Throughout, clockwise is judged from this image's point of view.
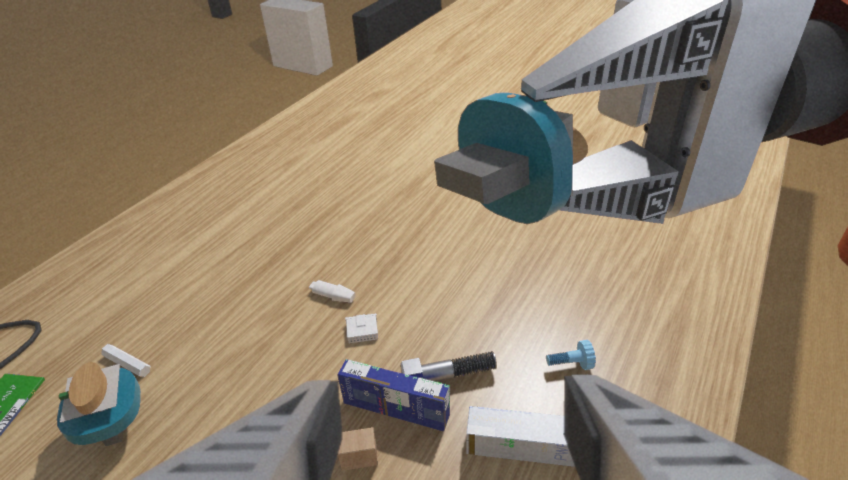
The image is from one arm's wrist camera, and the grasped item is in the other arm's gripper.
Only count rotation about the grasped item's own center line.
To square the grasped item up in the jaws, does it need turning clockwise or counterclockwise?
Clockwise
